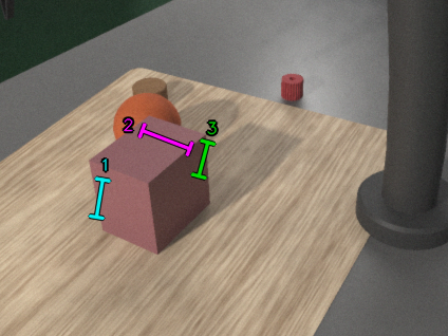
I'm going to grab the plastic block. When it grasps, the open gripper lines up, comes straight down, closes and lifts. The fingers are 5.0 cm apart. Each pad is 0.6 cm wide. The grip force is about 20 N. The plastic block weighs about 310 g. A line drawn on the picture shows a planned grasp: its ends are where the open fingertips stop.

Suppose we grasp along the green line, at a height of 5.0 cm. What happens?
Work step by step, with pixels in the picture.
Open fingertips: (198, 176) and (207, 142)
Way in: clear.
The fingers overlap it by 2.4 cm from their tips.
They meet a corner or a slope.
That's too steep for friction to hold.
Answer: It slips out as the fingers close.
